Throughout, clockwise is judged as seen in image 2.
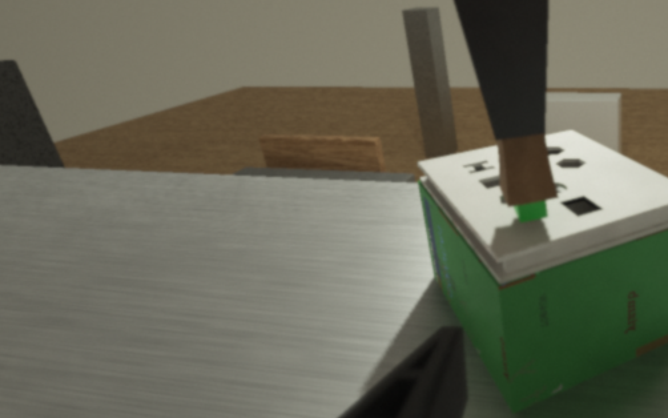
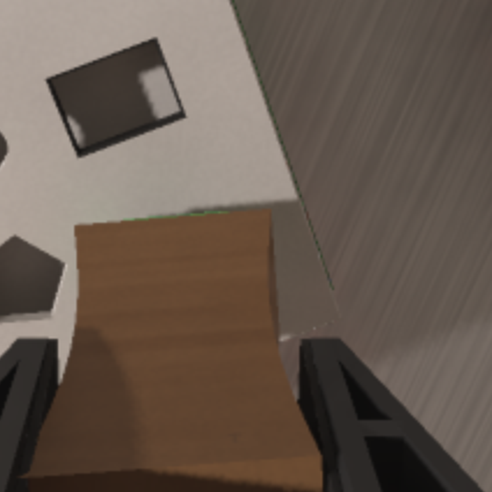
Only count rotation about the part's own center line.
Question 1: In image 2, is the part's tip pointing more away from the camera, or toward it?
away
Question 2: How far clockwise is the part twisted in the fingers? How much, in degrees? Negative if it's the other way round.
-5
